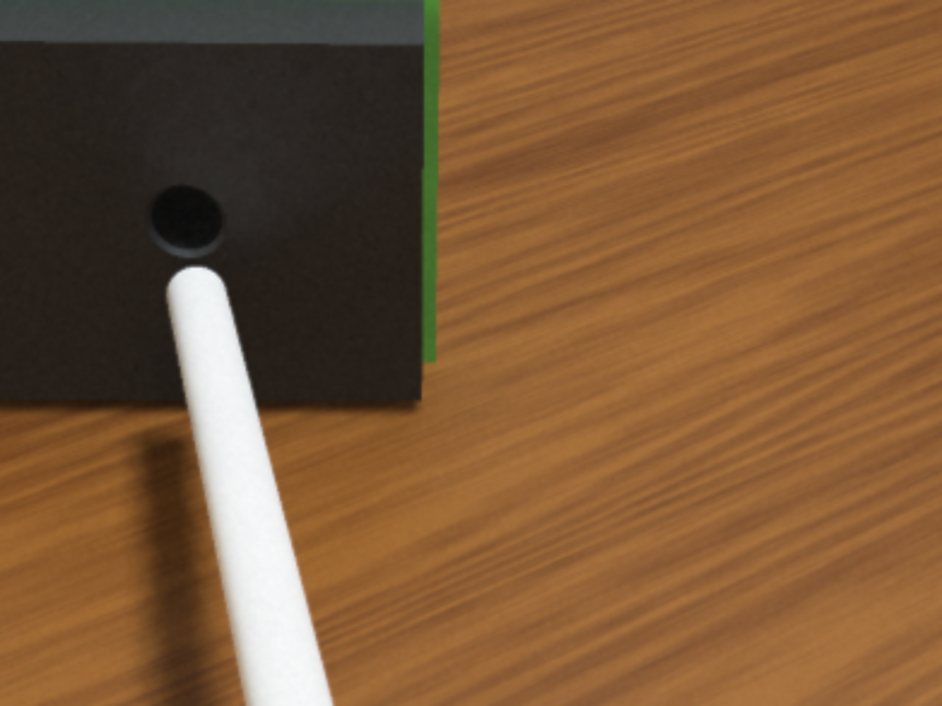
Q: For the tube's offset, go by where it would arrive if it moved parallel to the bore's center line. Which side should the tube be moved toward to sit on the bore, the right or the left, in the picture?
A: left

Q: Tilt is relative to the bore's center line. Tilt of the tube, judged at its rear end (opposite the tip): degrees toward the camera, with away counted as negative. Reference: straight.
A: 11°

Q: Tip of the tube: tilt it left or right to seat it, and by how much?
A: Right by 9°

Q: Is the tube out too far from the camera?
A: Yes

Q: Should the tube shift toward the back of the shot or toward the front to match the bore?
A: Toward the front

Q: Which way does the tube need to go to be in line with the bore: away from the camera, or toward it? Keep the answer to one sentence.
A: It needs to go toward the camera.
